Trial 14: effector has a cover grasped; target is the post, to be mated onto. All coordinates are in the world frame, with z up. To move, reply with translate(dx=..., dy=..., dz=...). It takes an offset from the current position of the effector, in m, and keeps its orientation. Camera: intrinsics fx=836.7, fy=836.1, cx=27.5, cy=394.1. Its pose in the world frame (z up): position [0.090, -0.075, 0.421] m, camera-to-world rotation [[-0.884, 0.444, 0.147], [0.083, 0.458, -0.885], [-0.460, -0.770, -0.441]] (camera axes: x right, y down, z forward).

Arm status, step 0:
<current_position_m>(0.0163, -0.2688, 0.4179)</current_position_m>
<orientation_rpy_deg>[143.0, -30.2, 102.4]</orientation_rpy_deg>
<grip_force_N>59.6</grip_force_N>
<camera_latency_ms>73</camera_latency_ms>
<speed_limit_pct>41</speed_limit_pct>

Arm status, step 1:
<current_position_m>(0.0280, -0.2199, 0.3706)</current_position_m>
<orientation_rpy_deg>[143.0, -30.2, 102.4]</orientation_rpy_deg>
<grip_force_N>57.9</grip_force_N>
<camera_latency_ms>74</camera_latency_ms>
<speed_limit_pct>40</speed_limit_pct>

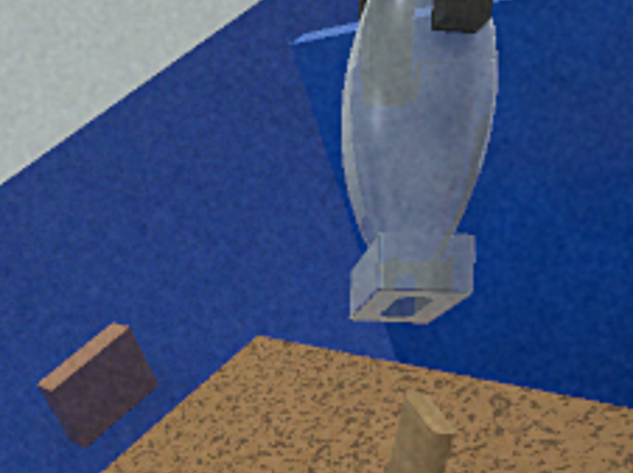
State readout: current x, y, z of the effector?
(0.0280, -0.2199, 0.3706)
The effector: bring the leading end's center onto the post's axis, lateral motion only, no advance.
translate(dx=-0.0071, dy=0.0008, dz=-0.0037)
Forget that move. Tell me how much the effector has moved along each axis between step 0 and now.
(0.0117, 0.0489, -0.0473)
